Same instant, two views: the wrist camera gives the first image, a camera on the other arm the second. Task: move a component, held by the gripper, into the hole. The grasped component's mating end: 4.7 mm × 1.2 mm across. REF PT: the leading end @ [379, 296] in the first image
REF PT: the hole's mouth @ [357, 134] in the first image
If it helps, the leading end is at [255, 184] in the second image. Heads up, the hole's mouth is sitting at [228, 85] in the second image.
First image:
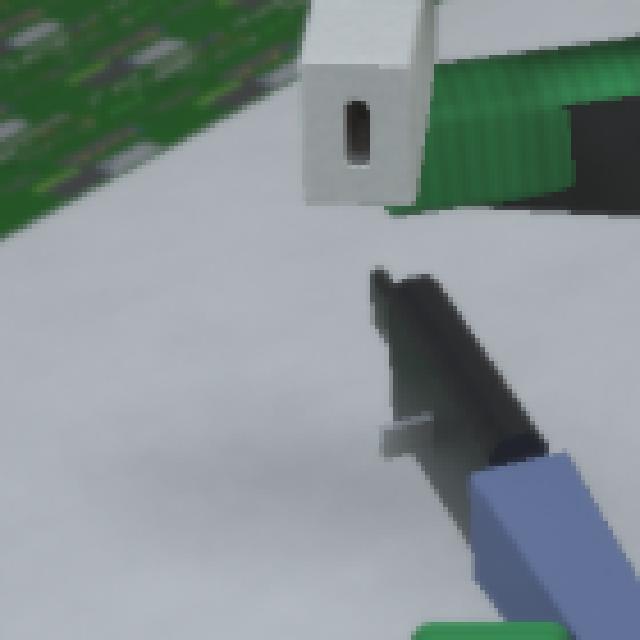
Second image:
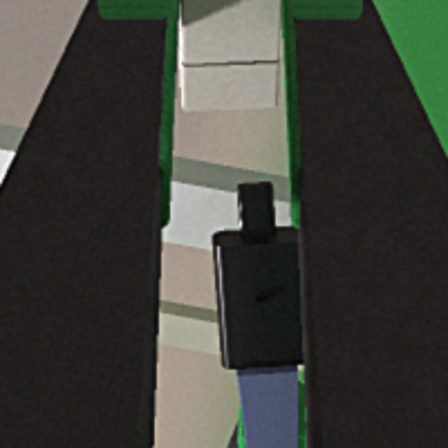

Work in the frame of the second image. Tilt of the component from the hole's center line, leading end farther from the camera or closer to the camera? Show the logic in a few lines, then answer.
Leading end at [255, 184]
30 mm back along its center line: [267, 384]
If it were straight, that would be at [249, 315]
The difference has a component of 77.8 px closer to the camera
At about 6.74 px/mm, that's 77.8 / 6.74 = 11.5 mm
Its rear end leans asin(11.5 / 30) = 23° that way, so its leading end points farther from the camera
=> Farther
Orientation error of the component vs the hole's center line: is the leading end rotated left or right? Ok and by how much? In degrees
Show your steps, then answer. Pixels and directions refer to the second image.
Leading end at [255, 184]
30 mm back along its center line: [267, 384]
If it were straight, that would be at [249, 315]
The difference has a component of 18.9 px right
At about 7.45 px/mm, that's 18.9 / 7.45 = 2.5 mm
Its rear end leans asin(2.5 / 30) = 5° that way, so its leading end points left
=> Left, 5°
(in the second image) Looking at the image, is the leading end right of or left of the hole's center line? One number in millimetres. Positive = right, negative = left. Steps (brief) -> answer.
Leading end at [255, 184], hole at [228, 85]
Gap along the axis ≈ 16.5 mm
Pushed straight in, it lands at [258, 101]
Its miss has a component of 30.6 px right
Scale that way ≈ 8.37 px/mm
Offset = 30.6 / 8.37 = 3.7 mm
=> 3.7
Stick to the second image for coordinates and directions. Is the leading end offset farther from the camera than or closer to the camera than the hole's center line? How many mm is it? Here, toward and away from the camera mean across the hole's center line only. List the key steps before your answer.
The second image: leading end at [255, 184], hole at [228, 85]
The first image: leading end at [379, 296], hole at [357, 134]
Let g be the gap along the axis, d the offset away from the second image's camera, and s the offset to the right in the second image
s ≈ 3.7 mm
In the second image it looks 12.2 mm out along the axis: 0.63 g - 0.78 d + 0.01 s = 12.2
In the first image it looks 3.3 mm across the axis (right is positive): -0.96 d + 0.28 s = 3.3
Solving: g = 16.4 mm, d = -2.4 mm
=> Closer, 2.4 mm
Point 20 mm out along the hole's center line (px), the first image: [331, 276]
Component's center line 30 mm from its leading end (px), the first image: [545, 555]
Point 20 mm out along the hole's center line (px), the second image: [226, 185]
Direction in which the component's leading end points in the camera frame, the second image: [-0.06, -0.95, -0.32]
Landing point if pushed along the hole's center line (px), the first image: [397, 178]
